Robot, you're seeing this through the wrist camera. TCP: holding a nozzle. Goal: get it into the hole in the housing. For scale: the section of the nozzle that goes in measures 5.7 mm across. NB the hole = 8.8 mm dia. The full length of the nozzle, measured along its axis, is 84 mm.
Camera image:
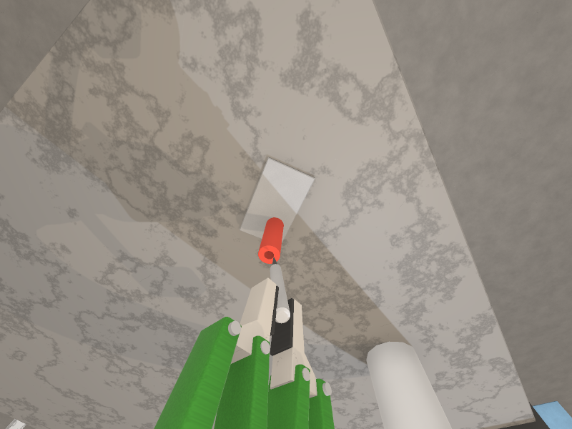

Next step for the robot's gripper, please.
Swing the nozzle's tail end 5 degrees left and 19 degrees farther from the camera, pivoting on its tip. Move the nozzle 5 mm left and 6 mm farther from the camera. Then slide it straight in.
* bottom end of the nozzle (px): [273, 258]
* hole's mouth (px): [269, 255]
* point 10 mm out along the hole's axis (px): [267, 262]
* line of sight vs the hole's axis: 37 degrees
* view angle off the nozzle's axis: 19 degrees
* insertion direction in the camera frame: [0.05, -0.43, 0.90]
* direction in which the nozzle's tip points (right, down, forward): [-0.10, -0.14, 0.99]
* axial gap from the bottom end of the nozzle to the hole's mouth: 11 mm
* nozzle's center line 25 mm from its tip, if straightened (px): [270, 278]
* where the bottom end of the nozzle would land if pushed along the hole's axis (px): [275, 250]
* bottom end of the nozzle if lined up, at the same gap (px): [267, 262]
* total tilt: 20 degrees
